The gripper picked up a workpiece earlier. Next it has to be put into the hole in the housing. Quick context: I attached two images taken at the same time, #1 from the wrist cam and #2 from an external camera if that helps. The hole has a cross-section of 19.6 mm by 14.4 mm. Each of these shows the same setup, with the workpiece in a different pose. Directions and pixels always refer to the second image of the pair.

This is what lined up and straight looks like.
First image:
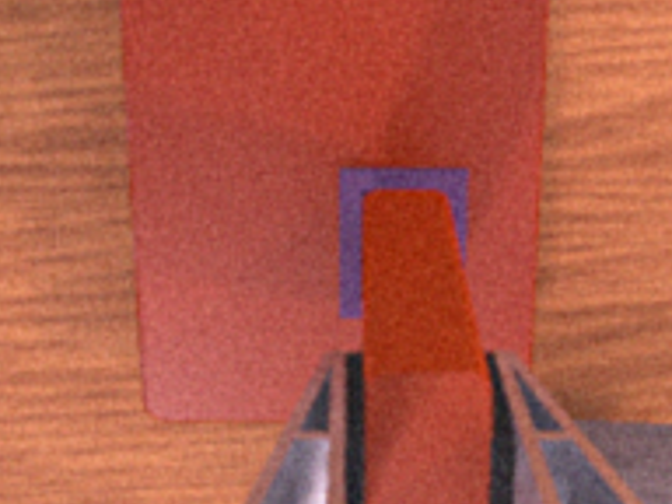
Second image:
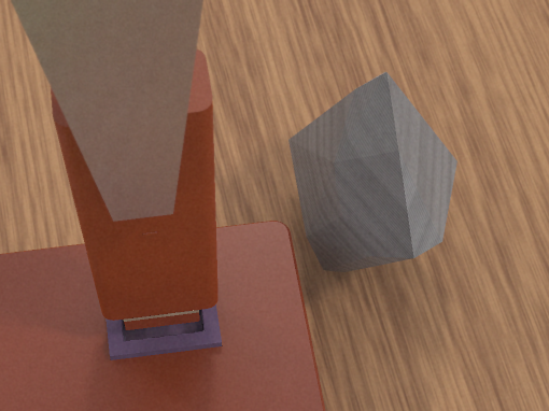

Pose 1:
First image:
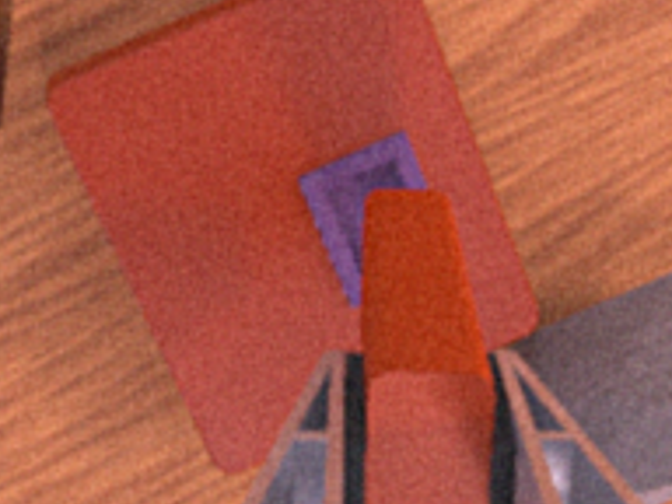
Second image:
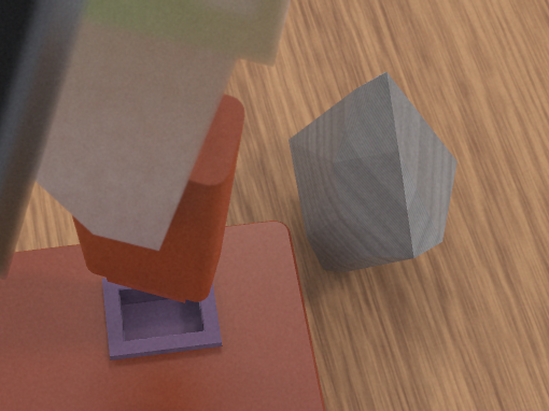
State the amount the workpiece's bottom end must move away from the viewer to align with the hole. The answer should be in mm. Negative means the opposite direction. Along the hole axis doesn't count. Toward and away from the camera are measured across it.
2.1

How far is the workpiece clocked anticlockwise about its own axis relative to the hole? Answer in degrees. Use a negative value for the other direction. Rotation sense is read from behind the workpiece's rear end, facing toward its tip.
-22.7

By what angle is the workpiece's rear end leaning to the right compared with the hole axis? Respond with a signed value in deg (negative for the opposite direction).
1.4

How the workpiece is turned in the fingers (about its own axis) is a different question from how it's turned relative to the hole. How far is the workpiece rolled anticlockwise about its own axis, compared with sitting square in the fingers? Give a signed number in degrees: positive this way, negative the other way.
-1.6

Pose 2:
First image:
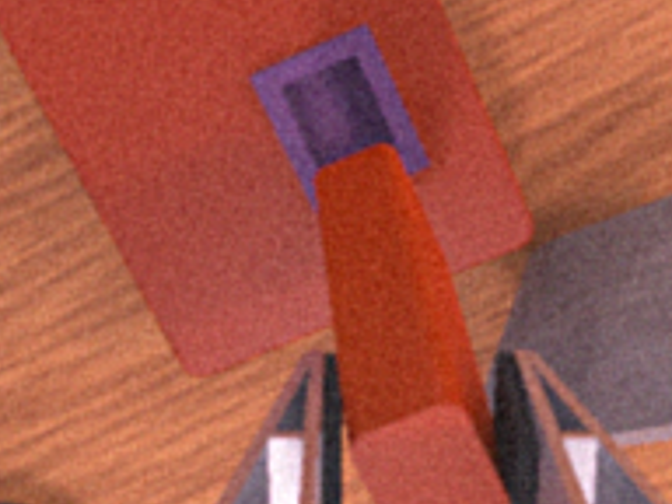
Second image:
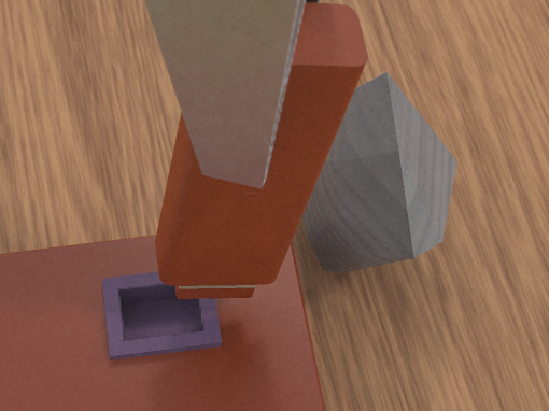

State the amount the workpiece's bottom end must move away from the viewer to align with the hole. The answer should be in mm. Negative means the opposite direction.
-1.7

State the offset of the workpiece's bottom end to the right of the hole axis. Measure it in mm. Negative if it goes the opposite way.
12.6

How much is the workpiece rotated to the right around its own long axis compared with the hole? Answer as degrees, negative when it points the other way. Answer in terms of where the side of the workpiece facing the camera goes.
-0.6

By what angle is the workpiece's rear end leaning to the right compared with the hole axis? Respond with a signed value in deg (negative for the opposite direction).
10.9

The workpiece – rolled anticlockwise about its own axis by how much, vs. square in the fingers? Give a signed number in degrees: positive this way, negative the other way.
23.1

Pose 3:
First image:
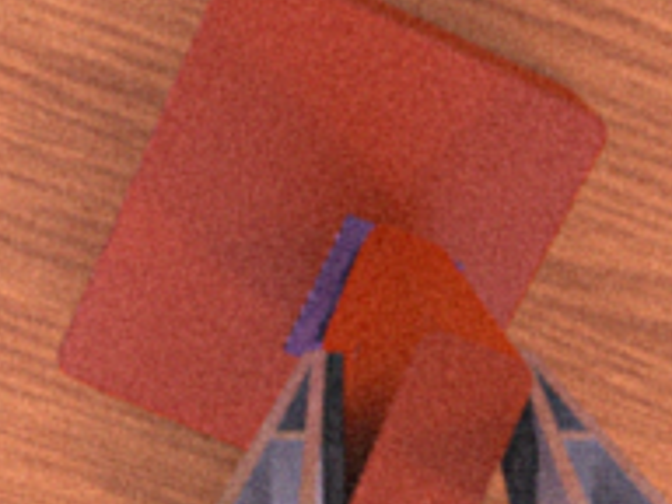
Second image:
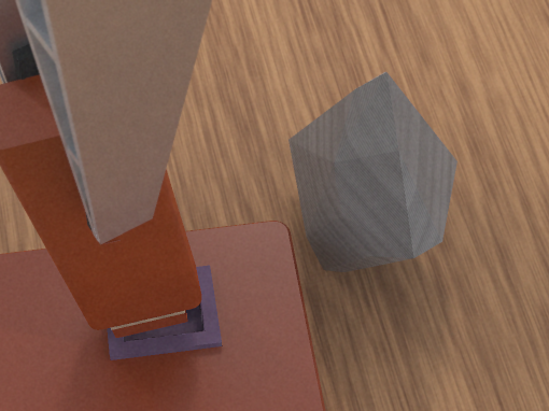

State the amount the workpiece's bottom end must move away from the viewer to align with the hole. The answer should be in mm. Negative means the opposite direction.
0.4

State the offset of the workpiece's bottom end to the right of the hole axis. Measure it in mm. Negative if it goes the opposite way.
-2.9

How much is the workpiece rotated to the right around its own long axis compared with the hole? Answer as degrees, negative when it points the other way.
2.8

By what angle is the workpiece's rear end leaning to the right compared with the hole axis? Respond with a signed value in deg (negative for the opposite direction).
-7.1

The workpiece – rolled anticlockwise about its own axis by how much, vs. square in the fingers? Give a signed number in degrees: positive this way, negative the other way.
-22.0

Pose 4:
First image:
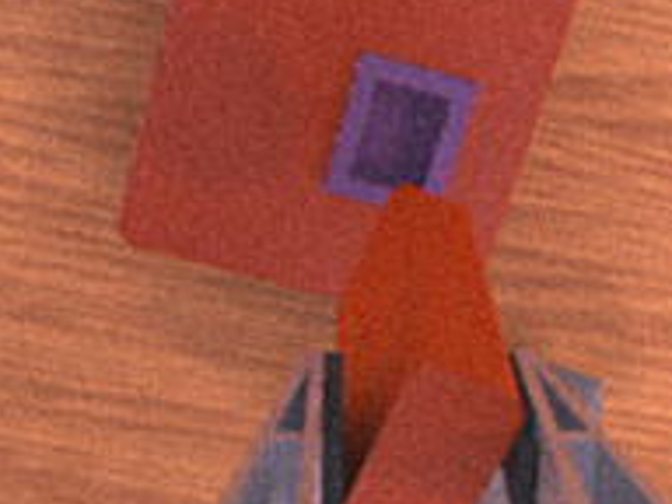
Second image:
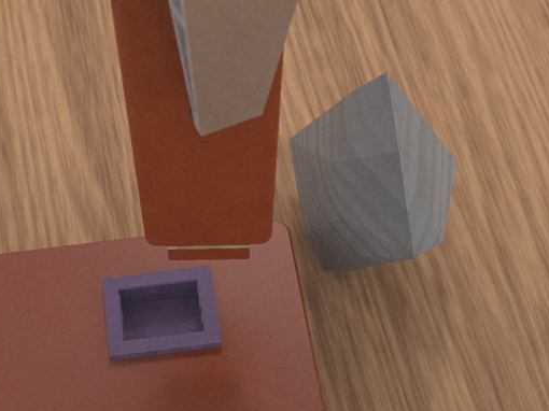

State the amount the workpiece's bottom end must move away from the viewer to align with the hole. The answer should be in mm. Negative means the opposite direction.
-3.8

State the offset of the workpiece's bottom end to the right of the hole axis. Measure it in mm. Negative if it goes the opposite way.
12.8

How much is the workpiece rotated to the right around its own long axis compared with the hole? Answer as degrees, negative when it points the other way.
-7.1

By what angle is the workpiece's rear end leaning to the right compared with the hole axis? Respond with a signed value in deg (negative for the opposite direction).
0.0

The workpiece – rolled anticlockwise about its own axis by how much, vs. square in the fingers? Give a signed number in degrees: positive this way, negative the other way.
-23.1
